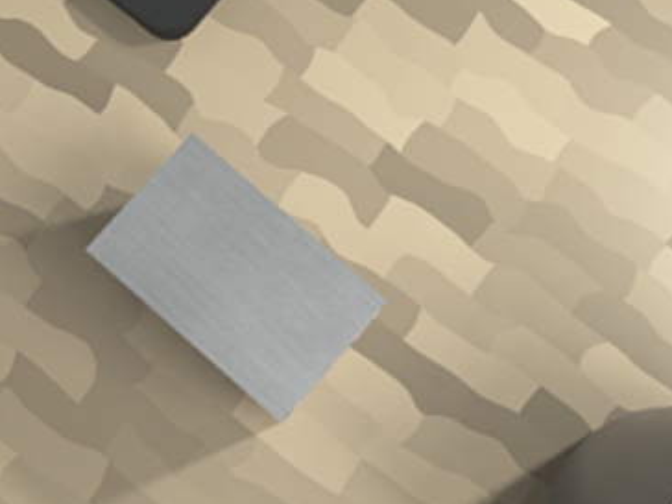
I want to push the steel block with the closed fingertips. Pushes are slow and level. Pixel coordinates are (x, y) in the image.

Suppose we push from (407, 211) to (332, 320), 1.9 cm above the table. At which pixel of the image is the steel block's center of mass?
(241, 289)

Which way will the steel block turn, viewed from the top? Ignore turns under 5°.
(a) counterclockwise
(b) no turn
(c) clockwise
c
